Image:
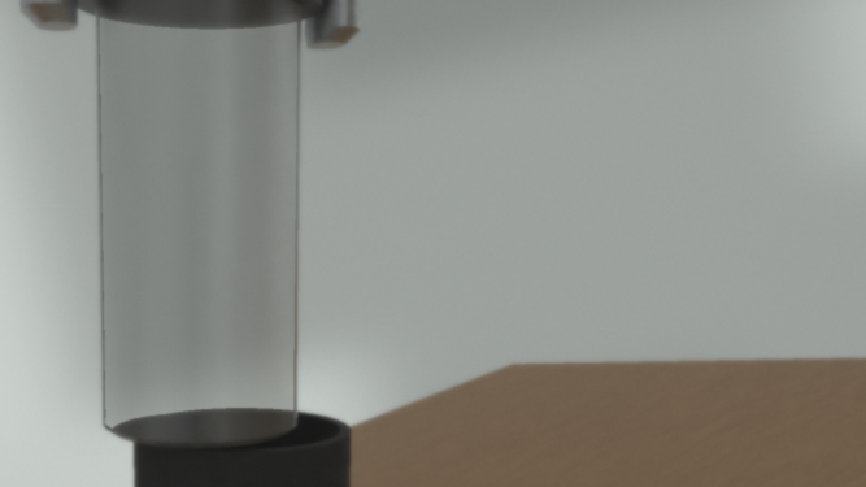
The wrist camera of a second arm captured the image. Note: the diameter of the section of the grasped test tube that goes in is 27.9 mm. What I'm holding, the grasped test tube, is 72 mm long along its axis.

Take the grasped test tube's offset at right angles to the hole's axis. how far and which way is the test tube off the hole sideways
6.2 mm left
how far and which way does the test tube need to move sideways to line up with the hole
6.2 mm right
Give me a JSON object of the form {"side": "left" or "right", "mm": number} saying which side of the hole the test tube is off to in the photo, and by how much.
{"side": "left", "mm": 6.2}
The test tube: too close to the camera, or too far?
Too close
